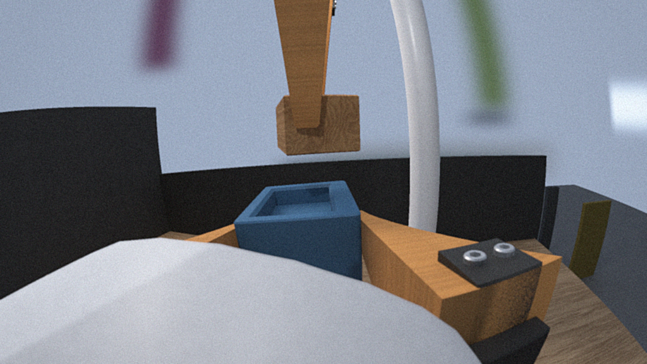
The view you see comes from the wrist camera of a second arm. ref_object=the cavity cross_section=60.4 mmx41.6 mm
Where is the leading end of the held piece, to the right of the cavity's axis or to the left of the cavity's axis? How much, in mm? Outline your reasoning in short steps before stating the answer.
Leading end at (312,149), cavity at (297,197)
Gap along the axis ≈ 28.3 mm
Pushed straight in, it lands at (316,191)
Its miss has a component of 19.9 px right
Scale that way ≈ 1.55 px/mm
Offset = 19.9 / 1.55 = 12.8 mm
=> right, 12.8 mm

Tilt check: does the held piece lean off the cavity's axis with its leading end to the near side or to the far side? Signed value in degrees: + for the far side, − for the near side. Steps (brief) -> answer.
If it were straight, the held piece would be seen about 86° from end-on
It's seen about 85° from end-on
Its tail end leans 86 - 85 = 1° to the near side, so its leading end points to the far side
=> 1

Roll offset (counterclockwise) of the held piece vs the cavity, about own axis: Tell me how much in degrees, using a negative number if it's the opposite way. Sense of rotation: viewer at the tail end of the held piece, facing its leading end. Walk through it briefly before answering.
Across its leading end, its midline runs from (282,151) to (341,147)
Matched to the cavity, that would run from (282,150) to (343,148)
So it's rolled about 14° counterclockwise
=> 14

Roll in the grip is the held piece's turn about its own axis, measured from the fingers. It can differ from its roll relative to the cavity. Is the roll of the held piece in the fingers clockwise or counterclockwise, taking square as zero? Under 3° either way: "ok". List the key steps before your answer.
Across its leading end, its midline runs from (282,151) to (341,147)
Square in the fingers, that would run from (282,150) to (343,148)
So it's rolled about 16° counterclockwise
=> counterclockwise

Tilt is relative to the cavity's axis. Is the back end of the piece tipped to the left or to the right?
right

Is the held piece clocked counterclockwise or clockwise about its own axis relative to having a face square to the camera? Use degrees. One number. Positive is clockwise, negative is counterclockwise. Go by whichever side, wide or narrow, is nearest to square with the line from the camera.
-12
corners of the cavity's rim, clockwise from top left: (273,188), (328,184), (332,209), (252,215)
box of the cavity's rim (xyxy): [252, 184, 332, 215]
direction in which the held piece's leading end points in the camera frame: [0.04, 0.97, 0.22]
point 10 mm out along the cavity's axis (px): (295,181)
